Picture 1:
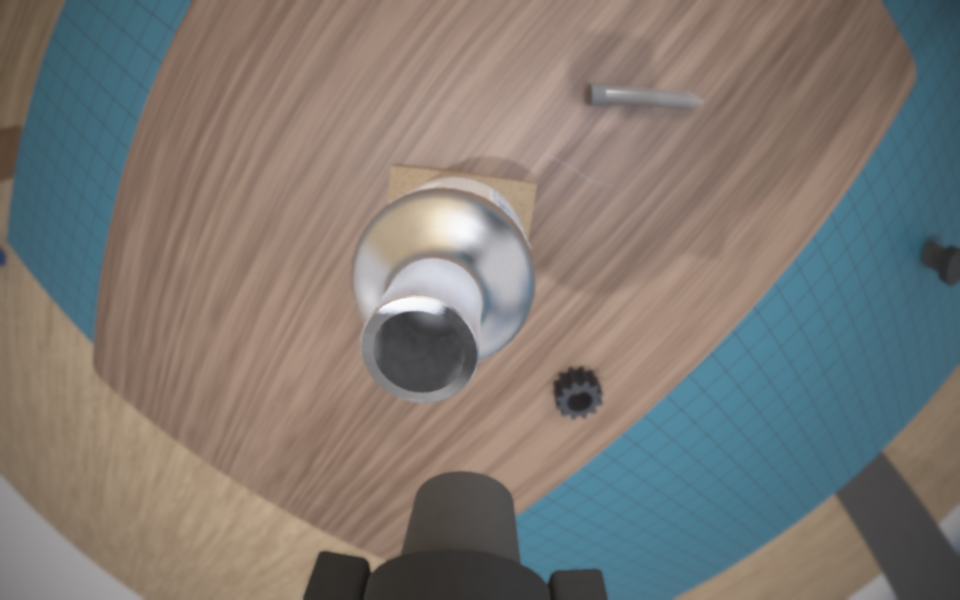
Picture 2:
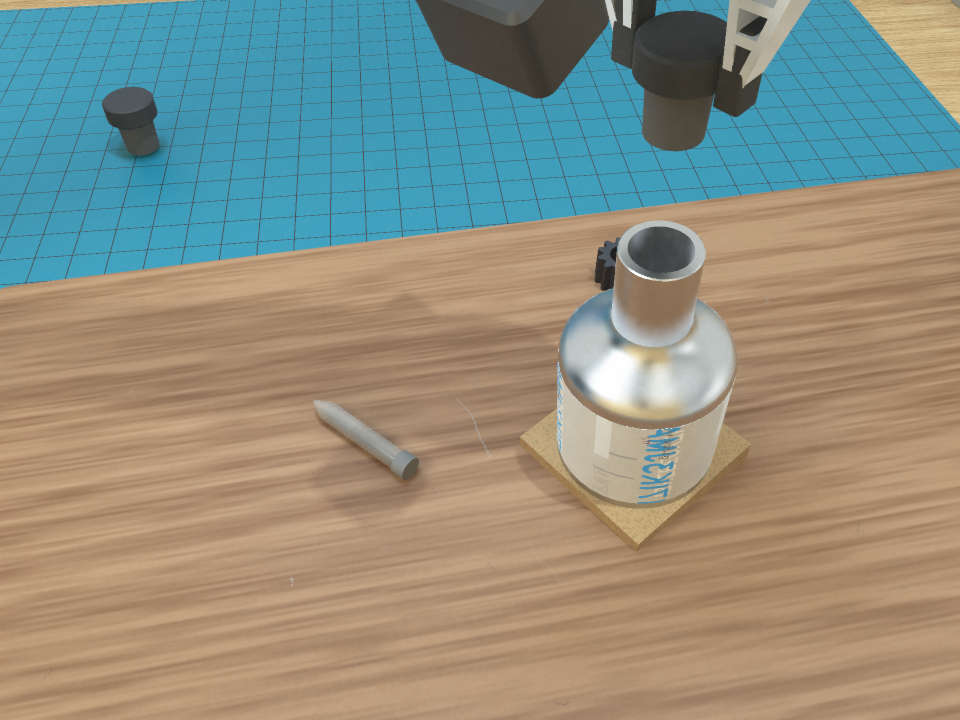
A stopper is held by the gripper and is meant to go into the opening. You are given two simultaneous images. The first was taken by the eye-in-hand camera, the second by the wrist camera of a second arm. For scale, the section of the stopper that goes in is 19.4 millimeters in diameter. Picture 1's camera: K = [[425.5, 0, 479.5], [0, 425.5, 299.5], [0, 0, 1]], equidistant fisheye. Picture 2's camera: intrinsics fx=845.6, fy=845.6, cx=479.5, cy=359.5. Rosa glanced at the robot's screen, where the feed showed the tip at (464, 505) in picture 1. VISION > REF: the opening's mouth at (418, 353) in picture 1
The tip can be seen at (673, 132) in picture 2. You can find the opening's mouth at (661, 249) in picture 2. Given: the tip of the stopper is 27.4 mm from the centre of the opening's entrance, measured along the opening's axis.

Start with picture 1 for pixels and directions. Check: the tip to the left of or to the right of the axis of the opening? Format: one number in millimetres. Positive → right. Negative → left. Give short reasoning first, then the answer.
Tip at (464, 505), opening at (418, 353)
Gap along the axis ≈ 27.4 mm
Pushed straight in, it lands at (469, 419)
Its miss has a component of 62.3 px right
Scale that way ≈ 4.45 px/mm
Offset = 62.3 / 4.45 = 14.0 mm
So: 14.0
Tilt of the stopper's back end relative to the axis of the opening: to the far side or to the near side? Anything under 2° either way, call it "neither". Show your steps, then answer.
Tip at (464, 505)
10 mm back along its center line: (461, 548)
If it were straight, that would be at (461, 548)
The difference has a component of 0.1 px to the far side
At about 3.43 px/mm, that's 0.1 / 3.43 = 0.0 mm
Its back end leans asin(0.0 / 10) = 0° that way
So: neither
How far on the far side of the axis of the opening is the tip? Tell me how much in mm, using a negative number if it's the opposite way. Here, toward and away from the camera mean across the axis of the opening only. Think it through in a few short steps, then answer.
Picture 1: tip at (464, 505), opening at (418, 353)
Picture 2: tip at (673, 132), opening at (661, 249)
Let g be the gap along the axis, d the offset away from picture 1's camera, and s the offset to the right in picture 1
s ≈ 14.0 mm
In picture 1 it looks 24.4 mm out along the axis: 0.48 g + 0.86 d - 0.14 s = 24.4
In picture 2 it looks 34.0 mm out along the axis: 0.73 g + 0.53 d + 0.43 s = 34.0
Solving: g = 27.0 mm, d = 15.6 mm
So: 15.6
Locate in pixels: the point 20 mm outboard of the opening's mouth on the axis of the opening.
(401, 405)
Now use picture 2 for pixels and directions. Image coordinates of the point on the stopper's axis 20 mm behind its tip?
(681, 70)
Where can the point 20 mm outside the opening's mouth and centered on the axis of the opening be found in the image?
(668, 197)
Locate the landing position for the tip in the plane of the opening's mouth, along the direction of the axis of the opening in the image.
(663, 204)
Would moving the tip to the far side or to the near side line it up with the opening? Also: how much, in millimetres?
20.6 mm to the near side
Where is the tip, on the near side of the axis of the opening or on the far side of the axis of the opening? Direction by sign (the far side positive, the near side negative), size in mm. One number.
20.6
